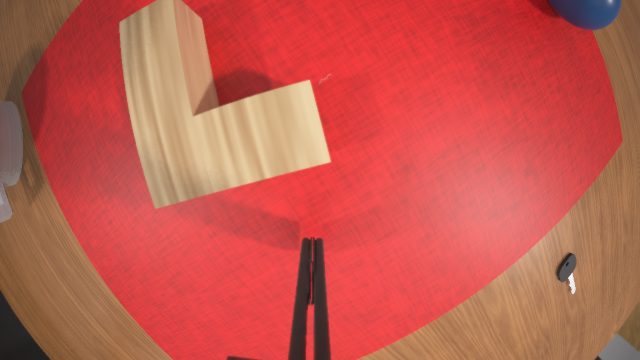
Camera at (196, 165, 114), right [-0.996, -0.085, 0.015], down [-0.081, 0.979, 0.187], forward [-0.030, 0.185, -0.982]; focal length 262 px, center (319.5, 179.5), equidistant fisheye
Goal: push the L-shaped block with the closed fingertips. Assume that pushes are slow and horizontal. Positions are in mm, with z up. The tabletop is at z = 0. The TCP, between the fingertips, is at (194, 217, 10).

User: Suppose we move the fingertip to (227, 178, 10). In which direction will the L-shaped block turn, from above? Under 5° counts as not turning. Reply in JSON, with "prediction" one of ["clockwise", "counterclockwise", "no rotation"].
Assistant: {"prediction": "no rotation"}
